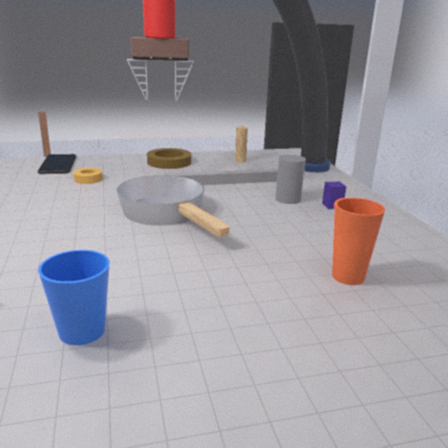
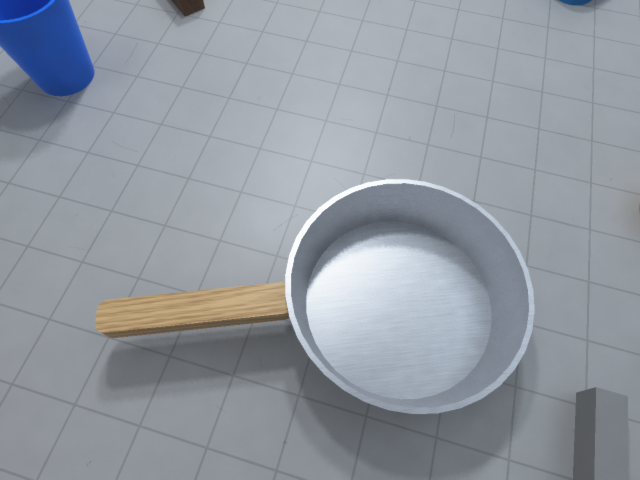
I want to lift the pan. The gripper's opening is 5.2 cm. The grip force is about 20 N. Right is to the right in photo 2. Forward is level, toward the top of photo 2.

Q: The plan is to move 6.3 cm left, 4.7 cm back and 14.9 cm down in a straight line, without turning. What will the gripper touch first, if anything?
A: Nothing
